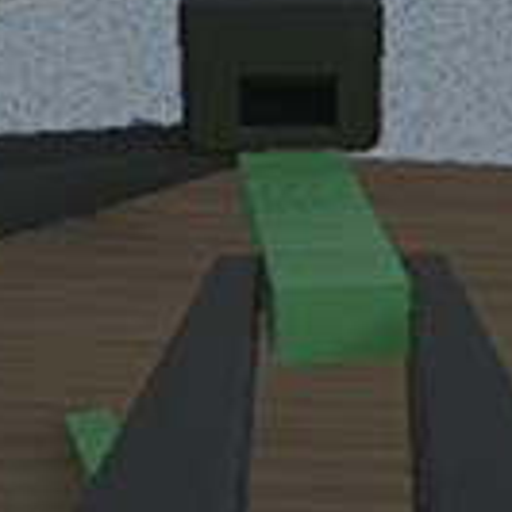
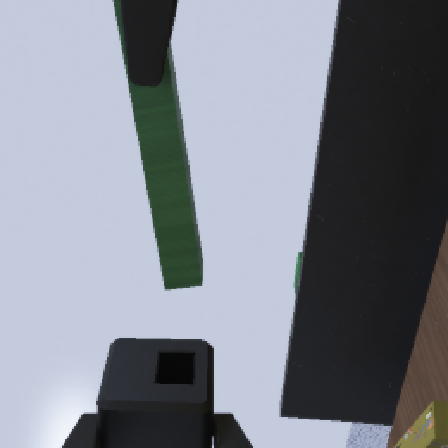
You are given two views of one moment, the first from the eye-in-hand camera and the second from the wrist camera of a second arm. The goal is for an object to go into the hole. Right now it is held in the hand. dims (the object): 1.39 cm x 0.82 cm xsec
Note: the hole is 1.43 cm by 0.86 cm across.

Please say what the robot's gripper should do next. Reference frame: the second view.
Tilt the object's back end 10° to the right and 5° nearer to the camera, pivoting on its tip. Shift the object 1.8 mm to the left. Then push it straight in.
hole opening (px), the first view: (288,103)
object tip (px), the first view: (289,179)
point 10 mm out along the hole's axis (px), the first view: (288,129)
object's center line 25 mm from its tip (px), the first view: (308,230)
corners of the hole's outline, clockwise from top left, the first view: (240,77), (335,77), (335,129), (241,129)
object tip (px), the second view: (184,276)
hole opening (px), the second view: (176,366)
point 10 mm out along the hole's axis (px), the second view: (176,330)
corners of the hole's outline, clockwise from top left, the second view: (160,350), (194,351), (193,383), (156,382)
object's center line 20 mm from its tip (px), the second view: (170,187)
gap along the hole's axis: 23.9 mm
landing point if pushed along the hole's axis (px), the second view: (183,366)
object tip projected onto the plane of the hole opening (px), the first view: (288,114)
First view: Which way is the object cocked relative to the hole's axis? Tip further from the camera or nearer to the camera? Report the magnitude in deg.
10° further
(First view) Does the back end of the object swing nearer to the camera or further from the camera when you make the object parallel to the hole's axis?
further
